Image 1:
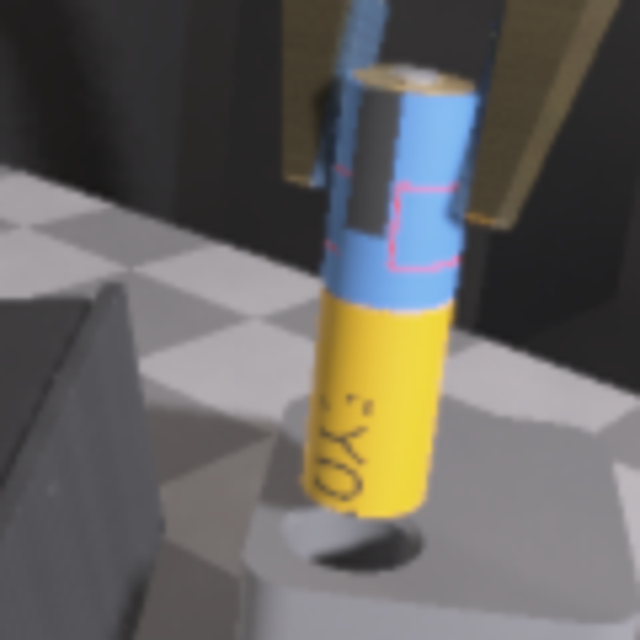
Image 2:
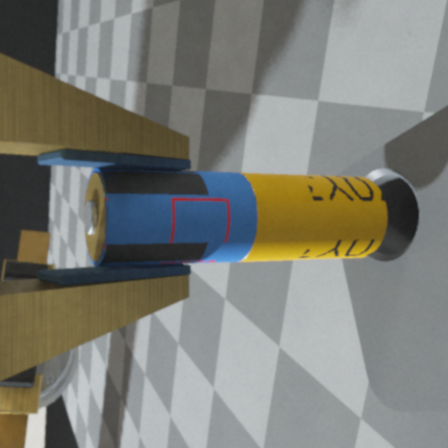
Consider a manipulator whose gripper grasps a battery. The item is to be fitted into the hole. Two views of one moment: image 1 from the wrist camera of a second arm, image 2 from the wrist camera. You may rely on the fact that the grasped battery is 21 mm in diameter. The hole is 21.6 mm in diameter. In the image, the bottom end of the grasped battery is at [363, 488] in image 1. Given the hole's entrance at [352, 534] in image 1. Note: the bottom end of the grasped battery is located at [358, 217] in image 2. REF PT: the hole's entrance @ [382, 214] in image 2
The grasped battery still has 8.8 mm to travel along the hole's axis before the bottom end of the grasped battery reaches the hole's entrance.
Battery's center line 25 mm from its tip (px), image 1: [379, 353]
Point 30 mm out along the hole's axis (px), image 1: [371, 375]
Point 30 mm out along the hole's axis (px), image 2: [287, 214]
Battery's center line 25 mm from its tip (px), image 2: [276, 217]
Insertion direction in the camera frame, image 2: [0.93, 0.00, 0.37]
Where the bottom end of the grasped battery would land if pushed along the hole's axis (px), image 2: [385, 217]
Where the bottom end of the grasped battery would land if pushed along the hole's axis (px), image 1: [357, 532]
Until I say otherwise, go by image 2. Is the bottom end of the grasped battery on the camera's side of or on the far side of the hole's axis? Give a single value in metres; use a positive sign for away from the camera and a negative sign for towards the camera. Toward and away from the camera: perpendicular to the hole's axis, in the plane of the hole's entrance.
-0.001
